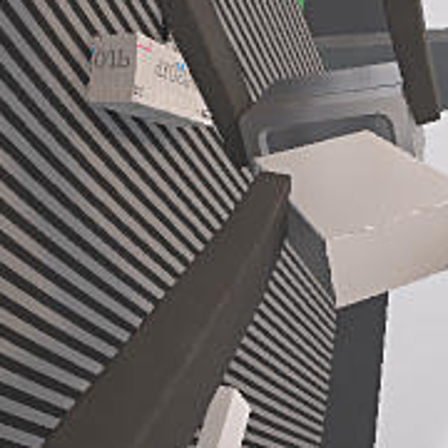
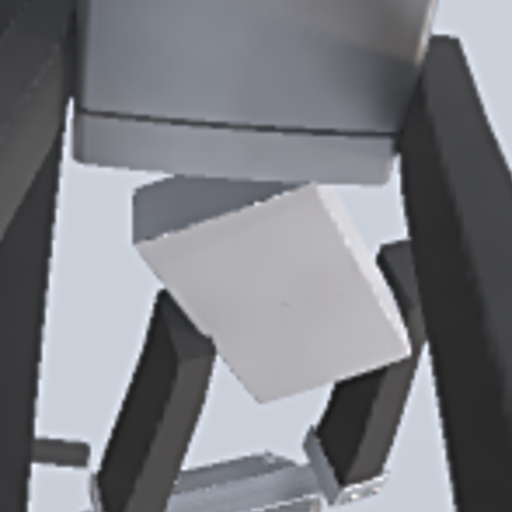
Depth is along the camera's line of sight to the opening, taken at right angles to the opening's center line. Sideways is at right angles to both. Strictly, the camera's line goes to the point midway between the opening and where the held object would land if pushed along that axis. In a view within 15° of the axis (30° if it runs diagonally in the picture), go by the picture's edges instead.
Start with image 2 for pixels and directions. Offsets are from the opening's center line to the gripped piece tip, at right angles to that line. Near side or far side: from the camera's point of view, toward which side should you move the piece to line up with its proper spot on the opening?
Far side
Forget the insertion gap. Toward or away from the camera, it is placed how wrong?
Too much toward the camera
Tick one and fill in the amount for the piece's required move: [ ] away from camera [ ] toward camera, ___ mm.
Away from camera, 2.6 mm
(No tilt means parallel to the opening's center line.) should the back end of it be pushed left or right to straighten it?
left
